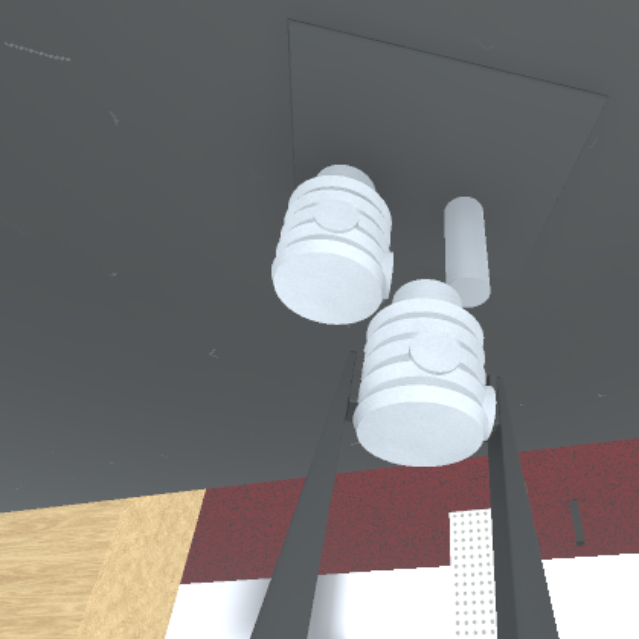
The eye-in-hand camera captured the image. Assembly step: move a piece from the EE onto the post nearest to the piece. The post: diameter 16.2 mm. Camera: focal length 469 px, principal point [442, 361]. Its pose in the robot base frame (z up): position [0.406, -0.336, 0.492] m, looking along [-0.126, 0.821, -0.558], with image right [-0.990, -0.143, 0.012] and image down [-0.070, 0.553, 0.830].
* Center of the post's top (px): [468, 293]
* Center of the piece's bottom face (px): [427, 305]
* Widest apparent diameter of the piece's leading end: 69 px
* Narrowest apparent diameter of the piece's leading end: 50 px
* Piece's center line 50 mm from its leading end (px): [420, 427]
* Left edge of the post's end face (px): [446, 293]
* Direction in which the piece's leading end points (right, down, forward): [0.01, -0.77, 0.64]
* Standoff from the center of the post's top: 7.6 mm
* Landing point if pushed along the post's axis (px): [427, 289]
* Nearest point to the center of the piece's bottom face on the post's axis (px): [469, 309]
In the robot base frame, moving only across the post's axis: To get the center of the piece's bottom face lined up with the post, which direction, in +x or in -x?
-x
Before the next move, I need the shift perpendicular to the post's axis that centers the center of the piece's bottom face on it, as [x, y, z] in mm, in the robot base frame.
[-15.1, 0.0, 0.0]
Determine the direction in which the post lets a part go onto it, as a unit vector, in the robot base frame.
[0.00, 0.00, -1.00]
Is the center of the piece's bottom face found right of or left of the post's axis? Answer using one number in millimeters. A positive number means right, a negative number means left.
-14.9
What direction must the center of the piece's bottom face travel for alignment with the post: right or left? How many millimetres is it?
Right, 14.9 mm
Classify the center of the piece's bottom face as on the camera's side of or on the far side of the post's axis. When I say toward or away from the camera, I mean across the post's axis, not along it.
Camera's side
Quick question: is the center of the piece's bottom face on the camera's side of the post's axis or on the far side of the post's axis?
Camera's side
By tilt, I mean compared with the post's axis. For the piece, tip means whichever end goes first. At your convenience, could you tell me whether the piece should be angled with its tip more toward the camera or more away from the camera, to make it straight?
Toward
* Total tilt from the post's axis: 6°
